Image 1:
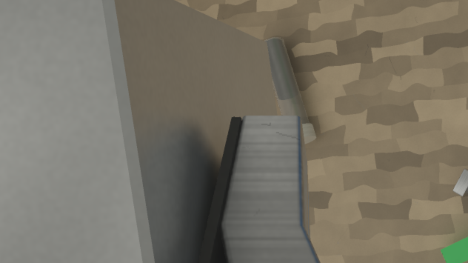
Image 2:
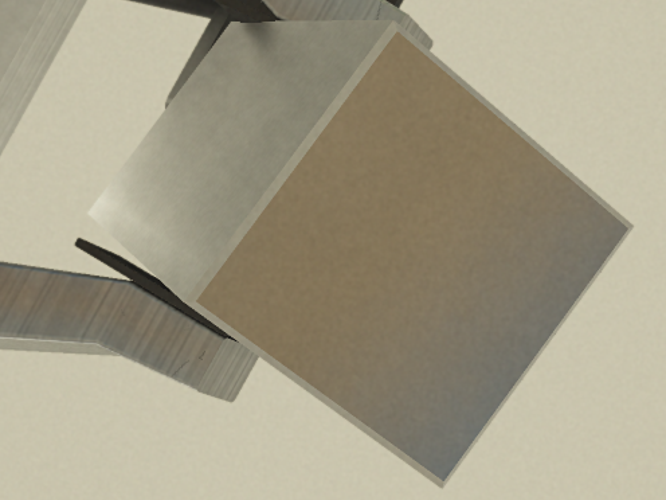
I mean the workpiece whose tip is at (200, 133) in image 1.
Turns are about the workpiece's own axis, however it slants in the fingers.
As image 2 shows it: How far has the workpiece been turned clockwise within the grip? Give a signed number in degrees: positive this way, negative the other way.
8
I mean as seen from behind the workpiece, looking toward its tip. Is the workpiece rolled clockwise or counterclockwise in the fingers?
counterclockwise
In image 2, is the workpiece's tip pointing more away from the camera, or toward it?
toward
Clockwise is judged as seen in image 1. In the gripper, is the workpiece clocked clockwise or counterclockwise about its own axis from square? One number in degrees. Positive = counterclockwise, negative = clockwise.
8
